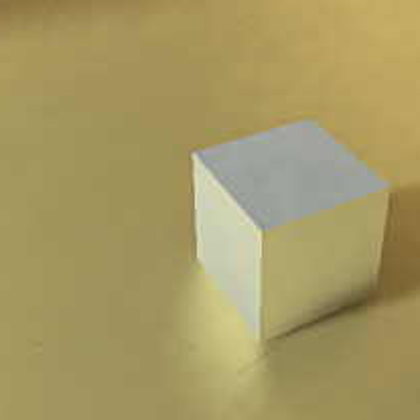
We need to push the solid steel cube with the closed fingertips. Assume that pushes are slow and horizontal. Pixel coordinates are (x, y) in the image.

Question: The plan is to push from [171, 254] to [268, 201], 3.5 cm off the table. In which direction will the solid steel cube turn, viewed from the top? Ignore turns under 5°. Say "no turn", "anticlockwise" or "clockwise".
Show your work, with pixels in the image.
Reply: In the image, it goes mostly right.
The center of mass is at [286, 224]. Projected to the push's height, it's at [287, 193].
The push's line passes through the center of mass.
Pushing right, through the center of mass, slides it with almost no turn.
Answer: no turn
